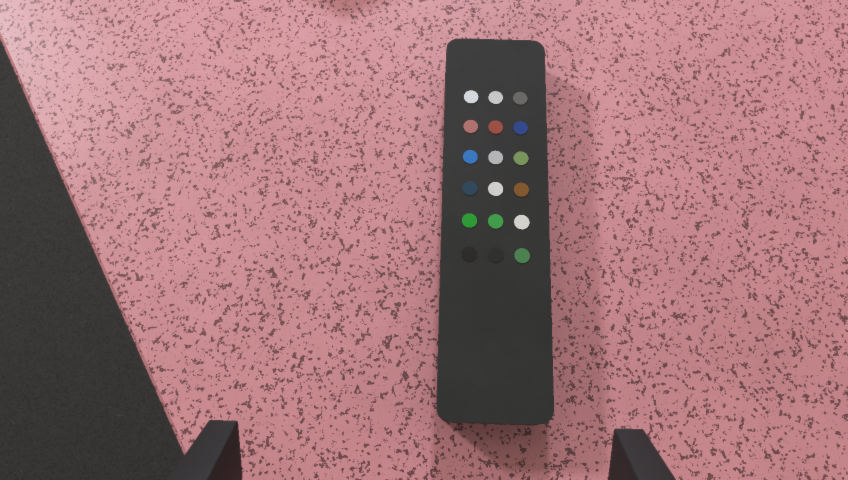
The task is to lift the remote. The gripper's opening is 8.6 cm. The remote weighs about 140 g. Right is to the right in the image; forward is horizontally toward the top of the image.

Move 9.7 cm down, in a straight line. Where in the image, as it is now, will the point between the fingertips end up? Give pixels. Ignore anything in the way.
[425, 449]

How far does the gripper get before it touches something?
All the way

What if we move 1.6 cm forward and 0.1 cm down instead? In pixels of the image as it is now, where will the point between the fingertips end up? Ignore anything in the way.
[424, 384]

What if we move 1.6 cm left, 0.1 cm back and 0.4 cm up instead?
[356, 459]
